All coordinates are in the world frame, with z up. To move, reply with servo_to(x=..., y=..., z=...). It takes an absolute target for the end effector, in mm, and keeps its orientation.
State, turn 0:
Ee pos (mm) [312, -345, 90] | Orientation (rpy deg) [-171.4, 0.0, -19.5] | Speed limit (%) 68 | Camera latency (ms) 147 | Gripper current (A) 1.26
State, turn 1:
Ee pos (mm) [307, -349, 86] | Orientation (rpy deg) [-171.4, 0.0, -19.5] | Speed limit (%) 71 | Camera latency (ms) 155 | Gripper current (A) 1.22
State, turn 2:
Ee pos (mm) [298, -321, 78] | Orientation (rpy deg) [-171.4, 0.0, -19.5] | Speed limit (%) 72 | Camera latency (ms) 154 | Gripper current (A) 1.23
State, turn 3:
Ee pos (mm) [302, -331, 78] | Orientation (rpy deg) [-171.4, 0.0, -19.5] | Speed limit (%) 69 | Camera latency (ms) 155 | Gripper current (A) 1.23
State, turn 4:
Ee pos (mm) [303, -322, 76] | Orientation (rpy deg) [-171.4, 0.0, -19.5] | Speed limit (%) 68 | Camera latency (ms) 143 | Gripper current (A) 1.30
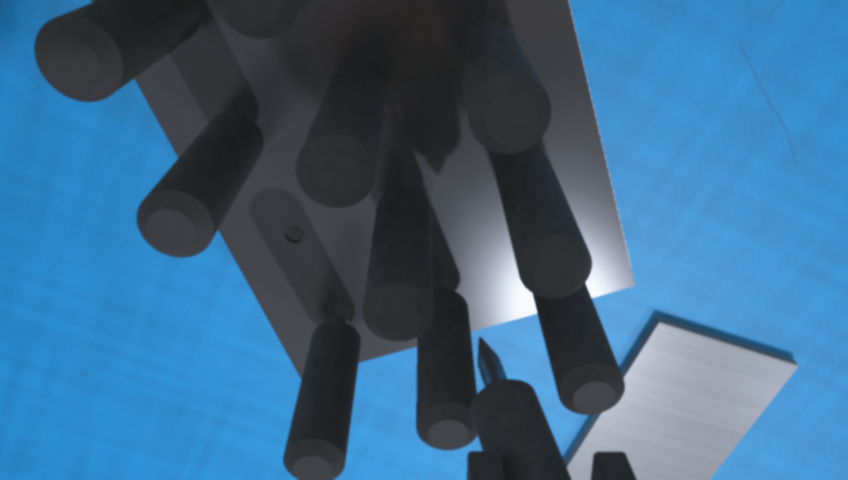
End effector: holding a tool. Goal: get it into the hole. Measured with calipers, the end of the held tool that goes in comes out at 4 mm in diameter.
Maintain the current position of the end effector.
servo_to(x=303, y=-322, z=76)

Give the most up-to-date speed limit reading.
68%

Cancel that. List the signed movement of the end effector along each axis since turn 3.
[1, 9, -2]

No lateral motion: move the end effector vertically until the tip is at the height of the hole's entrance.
servo_to(x=303, y=-322, z=48)
